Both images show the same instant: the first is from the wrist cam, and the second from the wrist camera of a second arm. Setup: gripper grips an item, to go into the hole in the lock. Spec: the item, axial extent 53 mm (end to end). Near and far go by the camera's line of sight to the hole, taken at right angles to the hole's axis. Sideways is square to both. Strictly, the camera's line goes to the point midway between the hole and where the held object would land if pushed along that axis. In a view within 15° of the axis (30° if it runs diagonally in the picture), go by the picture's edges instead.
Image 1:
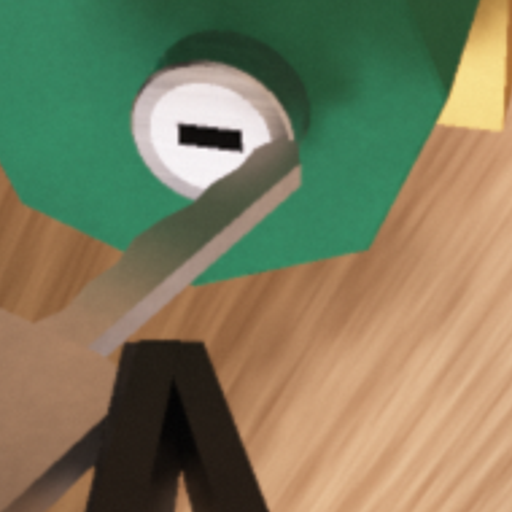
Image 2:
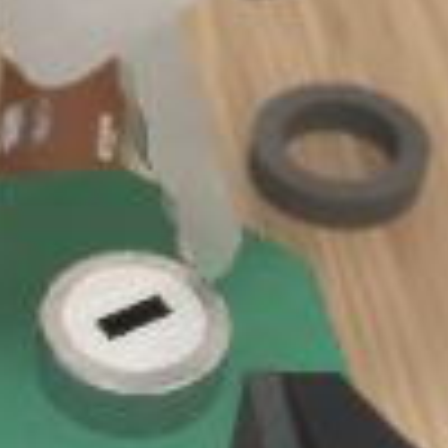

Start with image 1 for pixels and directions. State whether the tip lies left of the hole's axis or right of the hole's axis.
Right

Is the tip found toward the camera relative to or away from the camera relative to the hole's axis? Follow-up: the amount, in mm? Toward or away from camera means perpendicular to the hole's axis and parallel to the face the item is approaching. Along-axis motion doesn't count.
Toward, 4 mm

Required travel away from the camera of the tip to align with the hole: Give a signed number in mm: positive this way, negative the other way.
+4

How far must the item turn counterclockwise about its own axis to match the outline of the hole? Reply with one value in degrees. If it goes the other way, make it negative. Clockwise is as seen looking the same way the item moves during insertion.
0.0

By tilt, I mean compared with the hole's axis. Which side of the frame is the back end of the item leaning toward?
Left

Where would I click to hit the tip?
x=289, y=149

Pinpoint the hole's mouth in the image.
x=210, y=137

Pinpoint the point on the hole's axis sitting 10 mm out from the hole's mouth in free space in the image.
x=177, y=196

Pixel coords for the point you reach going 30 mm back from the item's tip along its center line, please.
x=81, y=324

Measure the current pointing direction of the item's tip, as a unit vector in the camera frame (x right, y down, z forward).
[0.51, -0.34, 0.79]

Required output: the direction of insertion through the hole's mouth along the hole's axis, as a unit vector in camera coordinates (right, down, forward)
[0.21, -0.41, 0.89]

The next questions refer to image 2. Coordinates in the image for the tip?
x=211, y=268

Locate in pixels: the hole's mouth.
x=133, y=317

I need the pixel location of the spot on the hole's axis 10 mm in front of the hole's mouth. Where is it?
x=142, y=238

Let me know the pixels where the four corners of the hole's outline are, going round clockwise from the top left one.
x=93, y=321, x=157, y=293, x=174, y=313, x=109, y=341

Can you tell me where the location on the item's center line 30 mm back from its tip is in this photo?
x=140, y=53

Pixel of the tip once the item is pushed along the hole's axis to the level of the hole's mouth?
x=209, y=278

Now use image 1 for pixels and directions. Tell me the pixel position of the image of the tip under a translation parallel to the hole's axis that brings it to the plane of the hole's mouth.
x=293, y=142

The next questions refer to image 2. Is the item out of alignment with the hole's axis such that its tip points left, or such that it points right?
Right

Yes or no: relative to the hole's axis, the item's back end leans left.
Yes
